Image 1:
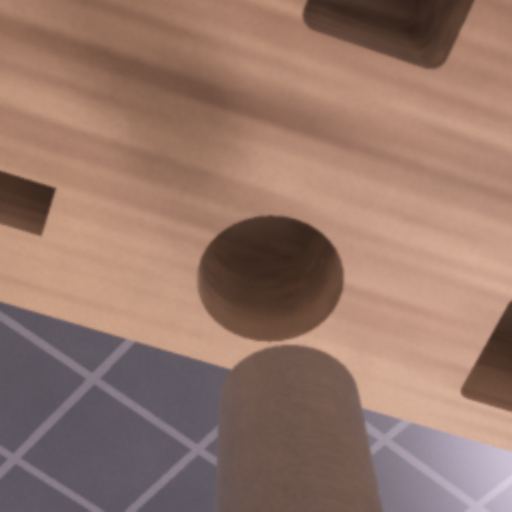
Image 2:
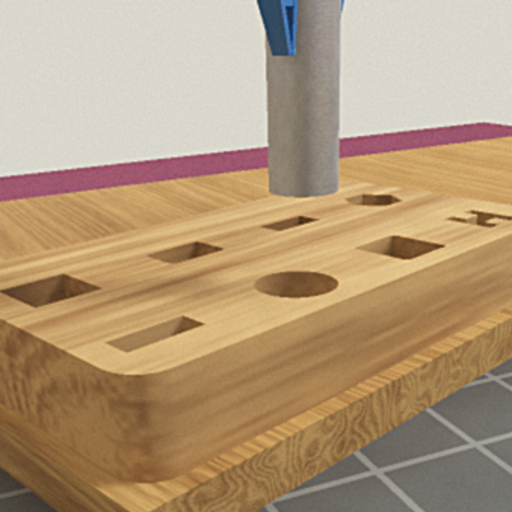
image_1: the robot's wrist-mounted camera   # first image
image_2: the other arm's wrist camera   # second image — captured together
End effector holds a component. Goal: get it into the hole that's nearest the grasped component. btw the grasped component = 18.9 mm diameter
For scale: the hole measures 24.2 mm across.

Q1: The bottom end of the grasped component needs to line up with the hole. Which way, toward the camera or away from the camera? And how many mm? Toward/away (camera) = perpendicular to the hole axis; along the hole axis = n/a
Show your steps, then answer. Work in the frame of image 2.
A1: Image 2: tip at (303, 190), hole at (296, 283)
Image 1: tip at (288, 402), hole at (270, 280)
Let g be the gap along the axis, d the offset away from image 2's camera, and s the offset to the right in image 2
s ≈ 2.3 mm
In image 2 it looks 25.3 mm out along the axis: 0.95 g + 0.32 d = 25.3
In image 1 it looks 1.3 mm across the axis (right is positive): 0.94 d + 0.33 s = 1.3
Solving: g = 26.4 mm, d = 0.6 mm
Answer: Toward, 0.6 mm
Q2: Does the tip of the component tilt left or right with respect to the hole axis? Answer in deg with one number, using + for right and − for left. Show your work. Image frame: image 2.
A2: Tip at (303, 190)
30 mm back along its center line: (302, 71)
If it were straight, that would be at (302, 71)
The difference has a component of 0.3 px right
At about 3.93 px/mm, that's 0.3 / 3.93 = 0.1 mm
Its back end leans asin(0.1 / 30) = 0° that way
Answer: 0
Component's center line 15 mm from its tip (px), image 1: (297, 492)
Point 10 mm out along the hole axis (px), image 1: (272, 317)
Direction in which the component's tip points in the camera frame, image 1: [0.01, -0.35, 0.93]
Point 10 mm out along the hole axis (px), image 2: (295, 249)
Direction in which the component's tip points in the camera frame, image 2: [0.02, 0.91, 0.41]
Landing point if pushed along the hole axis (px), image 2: (304, 283)
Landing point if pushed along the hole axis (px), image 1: (278, 290)
